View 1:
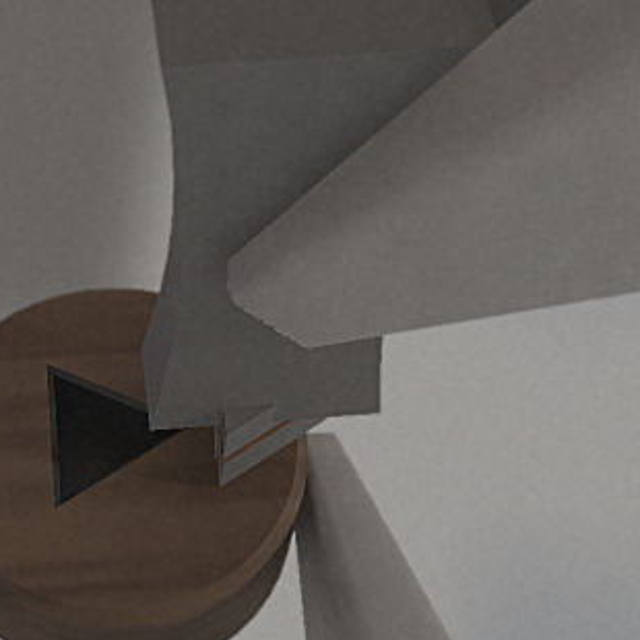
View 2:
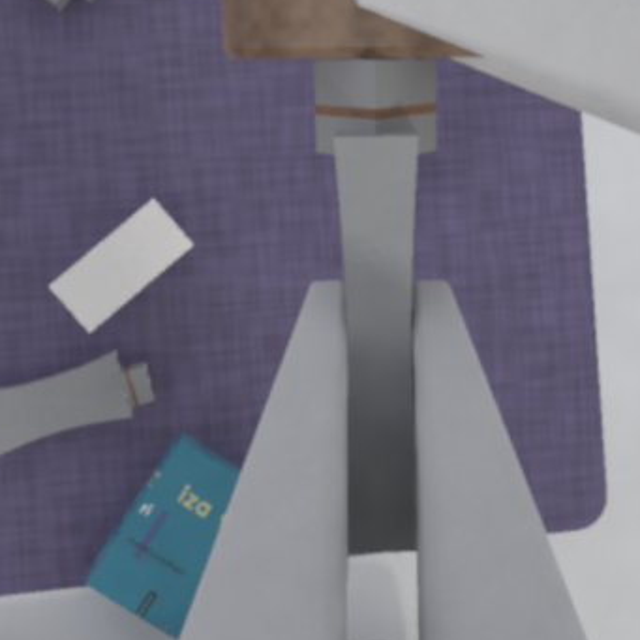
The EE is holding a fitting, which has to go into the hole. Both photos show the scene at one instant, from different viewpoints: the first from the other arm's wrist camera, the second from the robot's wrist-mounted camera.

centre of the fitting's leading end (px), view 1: (252, 422)
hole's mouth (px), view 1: (98, 430)
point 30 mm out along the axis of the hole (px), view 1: (93, 253)
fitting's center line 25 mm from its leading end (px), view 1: (274, 281)
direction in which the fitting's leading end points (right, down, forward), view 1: [0.02, 0.55, 0.83]
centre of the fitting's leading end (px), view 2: (374, 59)
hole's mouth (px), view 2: (371, 57)
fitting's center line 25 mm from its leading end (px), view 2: (378, 265)
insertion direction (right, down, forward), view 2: [-0.01, -0.99, -0.12]
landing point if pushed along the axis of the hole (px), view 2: (374, 57)
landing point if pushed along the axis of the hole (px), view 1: (251, 423)
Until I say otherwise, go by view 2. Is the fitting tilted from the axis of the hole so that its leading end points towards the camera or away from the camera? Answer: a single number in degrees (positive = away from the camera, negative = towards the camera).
0
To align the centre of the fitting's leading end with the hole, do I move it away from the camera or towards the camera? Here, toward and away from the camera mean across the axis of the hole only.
away
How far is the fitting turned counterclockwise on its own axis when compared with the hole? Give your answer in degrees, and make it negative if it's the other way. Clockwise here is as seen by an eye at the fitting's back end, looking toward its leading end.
0
